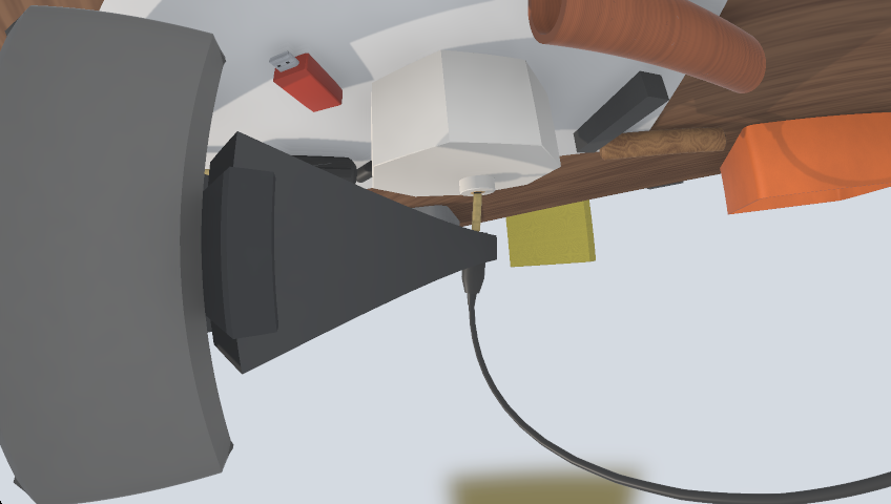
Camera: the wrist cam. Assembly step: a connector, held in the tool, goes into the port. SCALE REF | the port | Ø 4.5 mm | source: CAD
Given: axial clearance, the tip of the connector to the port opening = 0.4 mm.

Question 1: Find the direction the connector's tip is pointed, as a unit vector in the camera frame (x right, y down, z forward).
[0.06, -1.00, -0.05]

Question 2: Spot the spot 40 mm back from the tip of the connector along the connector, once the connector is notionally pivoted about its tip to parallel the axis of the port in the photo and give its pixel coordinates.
(485, 279)

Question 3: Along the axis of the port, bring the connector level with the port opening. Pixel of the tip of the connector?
(477, 192)

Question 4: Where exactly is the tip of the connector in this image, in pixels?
(477, 193)

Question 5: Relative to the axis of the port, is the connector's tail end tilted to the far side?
yes

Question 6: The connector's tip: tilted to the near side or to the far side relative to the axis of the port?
near side

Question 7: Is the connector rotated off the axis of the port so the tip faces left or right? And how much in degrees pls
right, 8.6 degrees

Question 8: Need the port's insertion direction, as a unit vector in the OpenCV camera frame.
[-0.09, -1.00, 0.05]

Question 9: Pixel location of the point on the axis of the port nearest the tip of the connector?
(477, 193)

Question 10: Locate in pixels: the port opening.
(477, 192)

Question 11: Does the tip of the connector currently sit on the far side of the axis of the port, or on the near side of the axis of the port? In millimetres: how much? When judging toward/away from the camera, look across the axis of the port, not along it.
Unclear from this view: probably between 6.0 mm to the near side and 5.0 mm to the far side. A closer look or another angle would help.

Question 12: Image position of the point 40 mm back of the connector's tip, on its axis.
(472, 278)
